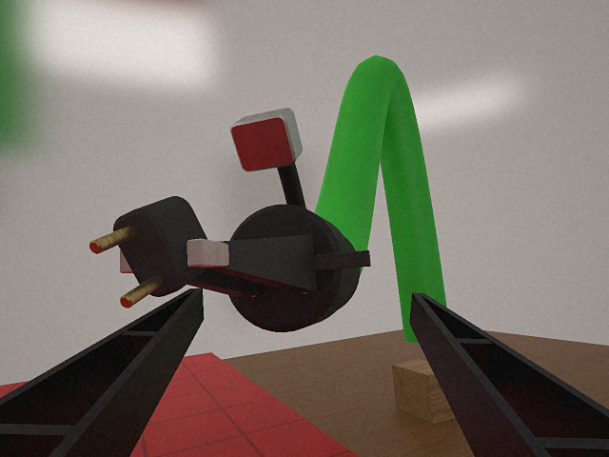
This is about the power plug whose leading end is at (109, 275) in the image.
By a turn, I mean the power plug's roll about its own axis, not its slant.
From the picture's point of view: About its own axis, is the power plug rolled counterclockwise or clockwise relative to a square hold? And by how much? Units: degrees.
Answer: Counterclockwise, 14°
